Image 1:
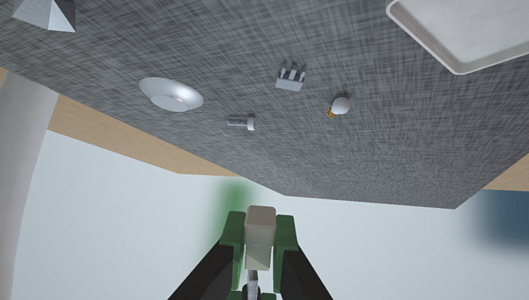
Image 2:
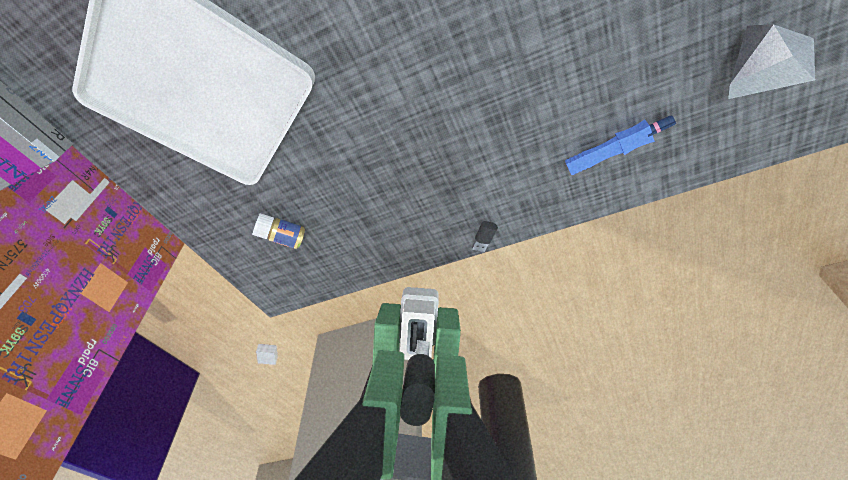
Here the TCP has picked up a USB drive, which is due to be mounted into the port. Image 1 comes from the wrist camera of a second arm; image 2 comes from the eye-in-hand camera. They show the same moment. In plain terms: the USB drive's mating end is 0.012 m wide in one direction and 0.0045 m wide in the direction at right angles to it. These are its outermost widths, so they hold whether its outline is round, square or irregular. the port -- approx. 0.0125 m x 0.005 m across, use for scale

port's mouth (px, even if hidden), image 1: [258, 257]
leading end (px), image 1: [253, 272]
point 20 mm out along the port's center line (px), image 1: [255, 290]
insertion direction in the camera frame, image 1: [0.07, -0.97, -0.23]
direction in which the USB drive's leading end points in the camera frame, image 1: [0.07, -0.97, -0.23]
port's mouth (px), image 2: [416, 337]
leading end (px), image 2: [420, 355]
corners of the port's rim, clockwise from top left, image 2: [411, 321], [424, 322], [422, 352], [409, 351]
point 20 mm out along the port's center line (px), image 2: [414, 364]
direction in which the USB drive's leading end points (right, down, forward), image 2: [0.03, -0.24, 0.97]
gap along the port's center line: 5.2 mm
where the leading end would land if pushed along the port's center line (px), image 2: [421, 348]
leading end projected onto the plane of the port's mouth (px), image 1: [253, 262]
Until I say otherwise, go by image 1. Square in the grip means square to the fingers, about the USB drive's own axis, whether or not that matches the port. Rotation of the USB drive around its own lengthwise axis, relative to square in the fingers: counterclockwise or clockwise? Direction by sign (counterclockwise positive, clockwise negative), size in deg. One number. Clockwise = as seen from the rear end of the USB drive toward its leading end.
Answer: -7
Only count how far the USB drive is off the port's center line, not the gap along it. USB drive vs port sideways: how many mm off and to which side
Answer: 2.0 mm, left
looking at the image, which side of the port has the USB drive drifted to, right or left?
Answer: left
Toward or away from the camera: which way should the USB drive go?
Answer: Away from the camera
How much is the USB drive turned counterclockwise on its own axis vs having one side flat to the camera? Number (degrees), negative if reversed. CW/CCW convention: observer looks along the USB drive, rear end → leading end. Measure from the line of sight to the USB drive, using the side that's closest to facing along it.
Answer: -6
